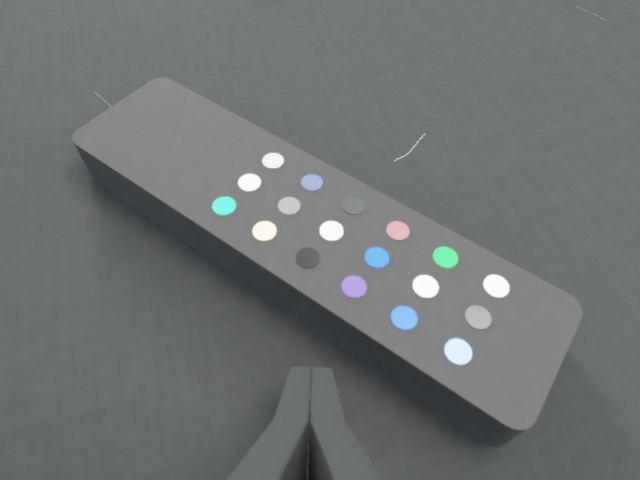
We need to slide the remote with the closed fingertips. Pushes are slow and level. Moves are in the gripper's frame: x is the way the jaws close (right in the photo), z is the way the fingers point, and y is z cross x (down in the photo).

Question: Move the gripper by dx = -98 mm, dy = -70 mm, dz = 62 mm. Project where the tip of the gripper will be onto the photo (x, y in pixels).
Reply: (52, 131)

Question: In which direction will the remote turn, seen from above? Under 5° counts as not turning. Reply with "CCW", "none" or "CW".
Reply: none
